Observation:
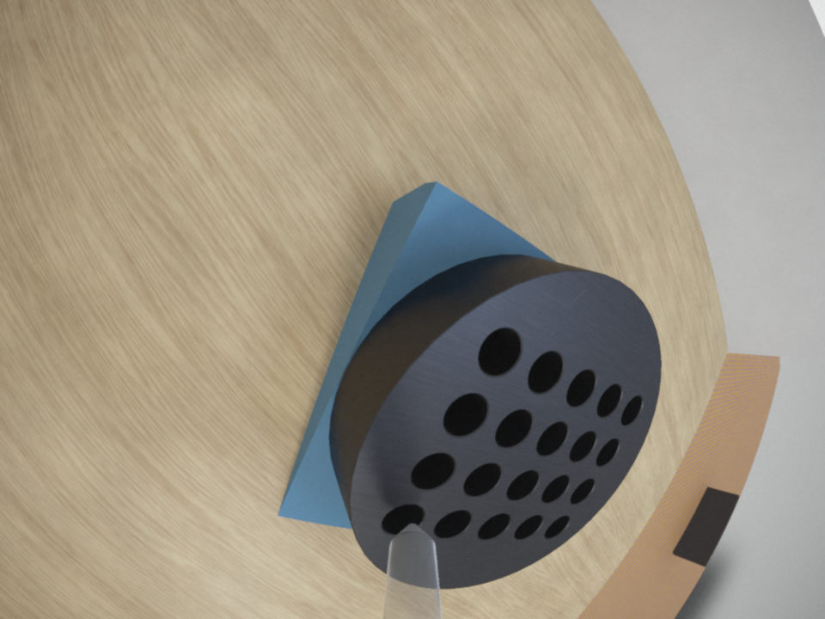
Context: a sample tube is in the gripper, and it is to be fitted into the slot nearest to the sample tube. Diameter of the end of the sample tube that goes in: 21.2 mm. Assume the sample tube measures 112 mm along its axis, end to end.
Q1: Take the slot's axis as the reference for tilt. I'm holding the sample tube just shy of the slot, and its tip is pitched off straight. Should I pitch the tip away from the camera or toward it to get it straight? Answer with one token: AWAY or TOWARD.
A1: TOWARD
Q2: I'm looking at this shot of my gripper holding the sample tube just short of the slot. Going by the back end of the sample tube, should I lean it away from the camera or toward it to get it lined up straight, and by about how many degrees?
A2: Away from the camera, 22°
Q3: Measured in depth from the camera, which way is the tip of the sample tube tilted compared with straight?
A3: Away from the camera
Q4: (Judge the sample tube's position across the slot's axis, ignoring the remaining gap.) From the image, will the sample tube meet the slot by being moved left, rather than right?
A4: Yes
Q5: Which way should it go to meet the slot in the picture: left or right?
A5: Left
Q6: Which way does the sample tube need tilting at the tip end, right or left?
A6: Left
